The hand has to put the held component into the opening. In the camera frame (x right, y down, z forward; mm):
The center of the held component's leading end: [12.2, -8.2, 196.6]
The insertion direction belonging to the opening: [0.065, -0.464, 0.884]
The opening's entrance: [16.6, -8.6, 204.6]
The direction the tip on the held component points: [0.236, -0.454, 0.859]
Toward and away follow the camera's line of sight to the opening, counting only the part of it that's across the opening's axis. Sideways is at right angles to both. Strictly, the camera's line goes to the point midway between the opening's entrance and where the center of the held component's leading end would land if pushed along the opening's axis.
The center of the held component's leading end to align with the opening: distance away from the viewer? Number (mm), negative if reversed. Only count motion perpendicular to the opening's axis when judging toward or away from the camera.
3
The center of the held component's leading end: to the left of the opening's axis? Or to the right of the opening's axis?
left
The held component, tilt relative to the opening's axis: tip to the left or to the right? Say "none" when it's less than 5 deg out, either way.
right
